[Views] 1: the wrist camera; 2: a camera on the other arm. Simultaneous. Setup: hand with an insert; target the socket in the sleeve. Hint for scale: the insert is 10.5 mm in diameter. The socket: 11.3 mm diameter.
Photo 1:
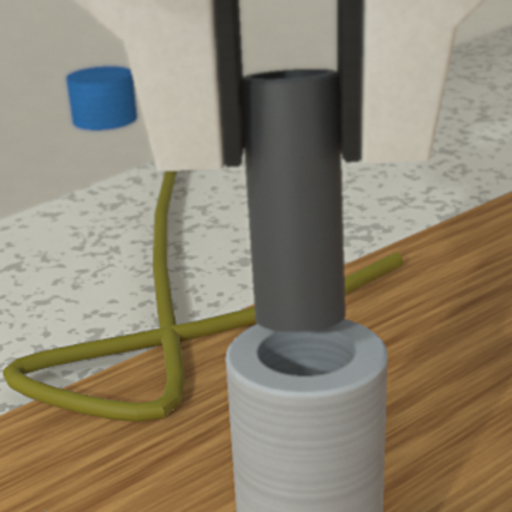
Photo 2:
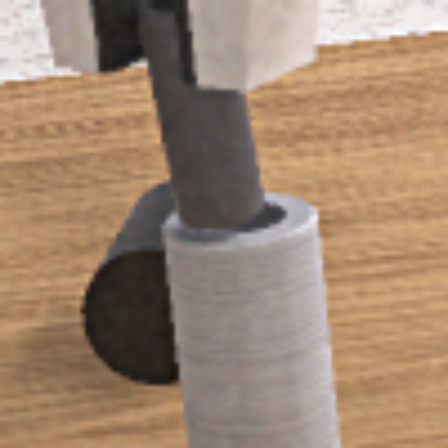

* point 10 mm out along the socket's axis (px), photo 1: (304, 271)
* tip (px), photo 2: (221, 208)

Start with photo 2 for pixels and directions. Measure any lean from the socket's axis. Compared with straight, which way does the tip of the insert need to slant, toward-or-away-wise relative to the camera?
Toward the camera

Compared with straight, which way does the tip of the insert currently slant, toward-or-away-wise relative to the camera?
Away from the camera

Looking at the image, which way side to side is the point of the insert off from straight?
Right
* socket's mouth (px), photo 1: (306, 350)
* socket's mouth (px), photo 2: (239, 217)

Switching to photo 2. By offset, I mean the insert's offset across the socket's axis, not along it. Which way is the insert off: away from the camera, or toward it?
toward

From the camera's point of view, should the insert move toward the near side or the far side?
Toward the far side.
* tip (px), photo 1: (300, 316)
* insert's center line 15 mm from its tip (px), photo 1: (294, 187)
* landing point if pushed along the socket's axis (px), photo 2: (223, 228)
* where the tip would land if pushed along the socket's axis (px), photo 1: (300, 334)
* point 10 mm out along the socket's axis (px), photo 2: (230, 137)
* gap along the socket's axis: 2.5 mm
